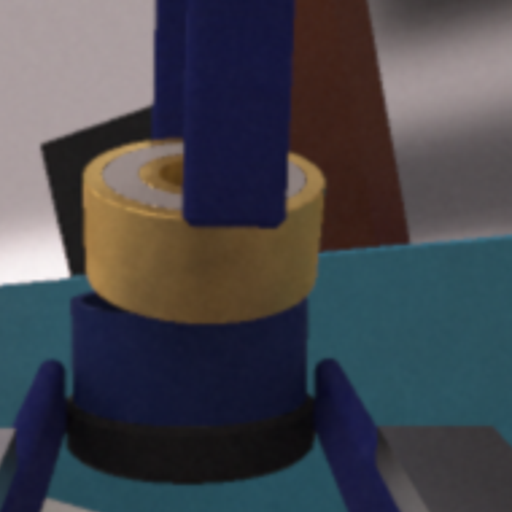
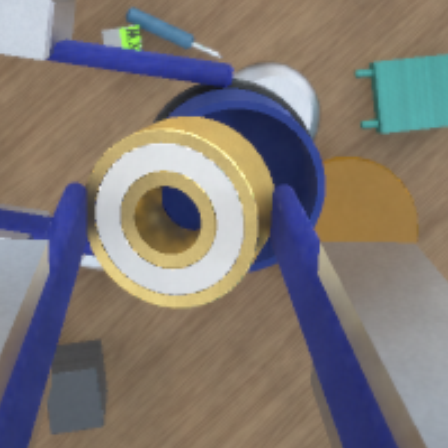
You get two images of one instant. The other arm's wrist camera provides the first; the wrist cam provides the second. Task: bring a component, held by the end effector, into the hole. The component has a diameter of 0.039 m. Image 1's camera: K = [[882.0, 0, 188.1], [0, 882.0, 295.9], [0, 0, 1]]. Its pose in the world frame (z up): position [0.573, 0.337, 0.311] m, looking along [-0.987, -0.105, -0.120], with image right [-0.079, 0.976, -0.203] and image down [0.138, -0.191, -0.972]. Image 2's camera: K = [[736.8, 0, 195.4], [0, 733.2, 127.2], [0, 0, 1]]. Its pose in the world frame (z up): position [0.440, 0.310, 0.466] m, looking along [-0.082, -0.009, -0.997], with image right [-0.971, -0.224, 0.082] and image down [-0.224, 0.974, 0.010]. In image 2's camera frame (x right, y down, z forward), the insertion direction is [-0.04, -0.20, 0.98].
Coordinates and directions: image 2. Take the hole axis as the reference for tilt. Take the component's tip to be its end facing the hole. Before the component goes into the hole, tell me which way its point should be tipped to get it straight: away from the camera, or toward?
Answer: Toward
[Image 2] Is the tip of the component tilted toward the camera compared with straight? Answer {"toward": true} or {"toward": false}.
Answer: {"toward": false}
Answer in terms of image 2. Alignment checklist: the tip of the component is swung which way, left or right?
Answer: right
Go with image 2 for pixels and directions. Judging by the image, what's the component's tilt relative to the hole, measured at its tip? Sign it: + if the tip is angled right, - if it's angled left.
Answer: 19°
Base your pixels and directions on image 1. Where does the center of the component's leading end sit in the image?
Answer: (201, 268)
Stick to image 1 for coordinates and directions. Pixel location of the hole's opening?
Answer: (189, 297)
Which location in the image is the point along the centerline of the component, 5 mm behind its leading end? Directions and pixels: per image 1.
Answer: (202, 241)
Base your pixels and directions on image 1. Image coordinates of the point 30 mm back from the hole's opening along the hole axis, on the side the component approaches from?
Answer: (188, 131)
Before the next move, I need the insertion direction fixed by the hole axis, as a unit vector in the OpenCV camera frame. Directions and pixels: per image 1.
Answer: [0.01, 0.99, 0.14]
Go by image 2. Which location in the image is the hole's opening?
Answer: (235, 189)
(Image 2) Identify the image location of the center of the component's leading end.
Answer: (191, 199)
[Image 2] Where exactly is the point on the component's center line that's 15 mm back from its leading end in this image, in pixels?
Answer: (170, 217)
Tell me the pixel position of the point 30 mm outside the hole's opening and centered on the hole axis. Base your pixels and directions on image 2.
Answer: (249, 231)
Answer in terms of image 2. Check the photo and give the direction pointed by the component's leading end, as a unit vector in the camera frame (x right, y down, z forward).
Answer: [0.30, -0.17, 0.94]
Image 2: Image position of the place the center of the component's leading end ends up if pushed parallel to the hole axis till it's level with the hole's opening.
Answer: (191, 191)
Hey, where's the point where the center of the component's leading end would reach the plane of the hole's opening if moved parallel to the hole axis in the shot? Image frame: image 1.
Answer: (201, 306)
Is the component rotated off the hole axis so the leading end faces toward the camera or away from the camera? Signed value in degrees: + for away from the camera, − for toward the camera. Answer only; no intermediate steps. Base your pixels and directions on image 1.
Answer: 19
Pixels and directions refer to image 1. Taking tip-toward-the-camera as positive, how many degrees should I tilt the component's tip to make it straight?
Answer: 19 degrees
